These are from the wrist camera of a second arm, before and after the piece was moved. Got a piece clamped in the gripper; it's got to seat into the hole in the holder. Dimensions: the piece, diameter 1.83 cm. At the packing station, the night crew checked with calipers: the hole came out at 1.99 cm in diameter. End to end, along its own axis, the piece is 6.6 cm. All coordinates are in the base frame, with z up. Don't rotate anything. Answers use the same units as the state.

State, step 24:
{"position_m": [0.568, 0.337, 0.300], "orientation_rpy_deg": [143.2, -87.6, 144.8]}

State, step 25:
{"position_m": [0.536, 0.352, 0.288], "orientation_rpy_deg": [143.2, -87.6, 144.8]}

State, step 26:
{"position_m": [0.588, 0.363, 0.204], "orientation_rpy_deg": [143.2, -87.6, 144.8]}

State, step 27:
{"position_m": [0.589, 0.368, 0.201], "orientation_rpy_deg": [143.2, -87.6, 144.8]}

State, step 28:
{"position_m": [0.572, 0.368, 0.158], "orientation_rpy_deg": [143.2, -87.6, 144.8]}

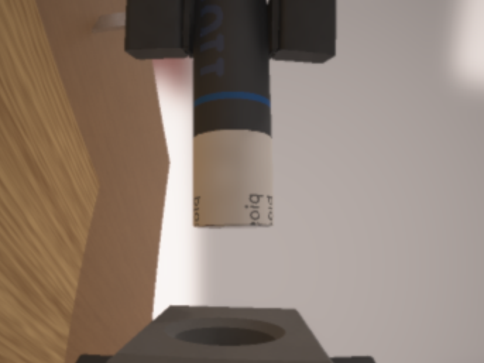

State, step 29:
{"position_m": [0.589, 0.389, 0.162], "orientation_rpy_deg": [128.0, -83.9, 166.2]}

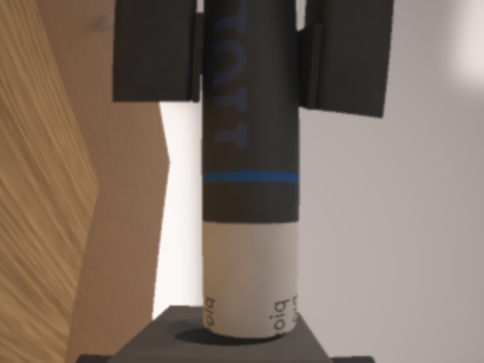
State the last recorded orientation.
[128.0, -83.9, 166.2]
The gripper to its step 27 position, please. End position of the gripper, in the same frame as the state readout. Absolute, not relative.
[0.589, 0.368, 0.201]
